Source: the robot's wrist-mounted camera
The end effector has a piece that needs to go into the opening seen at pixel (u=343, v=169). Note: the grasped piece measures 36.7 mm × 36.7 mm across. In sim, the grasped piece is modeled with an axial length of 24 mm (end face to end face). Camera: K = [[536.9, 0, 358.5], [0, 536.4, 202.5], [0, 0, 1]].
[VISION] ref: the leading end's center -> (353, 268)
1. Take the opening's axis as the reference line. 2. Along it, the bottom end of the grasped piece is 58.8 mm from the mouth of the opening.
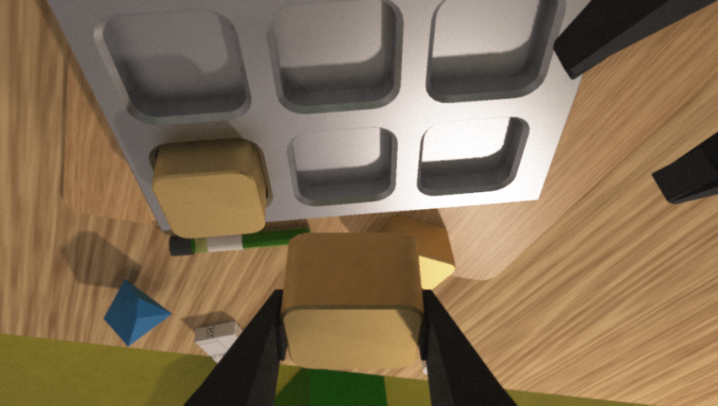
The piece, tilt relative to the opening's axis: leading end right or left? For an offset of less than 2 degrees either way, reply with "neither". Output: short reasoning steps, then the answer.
Leading end at (353, 268)
20 mm back along its center line: (352, 328)
If it were straight, that would be at (359, 328)
The difference has a component of 6.6 px left
At about 3.63 px/mm, that's 6.6 / 3.63 = 1.8 mm
Its rear end leans asin(1.8 / 20) = 5° that way, so its leading end points right
Final answer: right
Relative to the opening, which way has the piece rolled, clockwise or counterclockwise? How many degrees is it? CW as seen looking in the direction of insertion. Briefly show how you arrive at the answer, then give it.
Across its leading end, its midline runs from (295, 268) to (411, 268)
Matched to the opening, that would run from (295, 268) to (411, 267)
So it's rolled about 1° clockwise
Final answer: clockwise, 1 degree
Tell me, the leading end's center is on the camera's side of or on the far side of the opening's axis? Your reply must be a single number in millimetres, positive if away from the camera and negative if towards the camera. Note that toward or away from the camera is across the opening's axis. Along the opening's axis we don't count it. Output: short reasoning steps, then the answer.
Leading end at (353, 268), opening at (343, 169)
Gap along the axis ≈ 58.8 mm
Pushed straight in, it lands at (340, 135)
Its miss has a component of 34.8 px towards the camera
Scale that way ≈ 1.87 px/mm
Offset = 34.8 / 1.87 = 18.6 mm
Final answer: -18.6
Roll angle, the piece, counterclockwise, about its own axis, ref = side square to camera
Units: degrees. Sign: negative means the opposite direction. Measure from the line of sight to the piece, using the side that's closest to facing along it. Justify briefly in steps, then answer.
Across its leading end, its midline runs from (295, 268) to (411, 268)
Square to the camera, that would run from (295, 267) to (411, 268)
So it's rolled about 1° counterclockwise
Final answer: 1
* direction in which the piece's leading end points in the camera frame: [0.00, -0.76, 0.65]
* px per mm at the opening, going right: 2.5
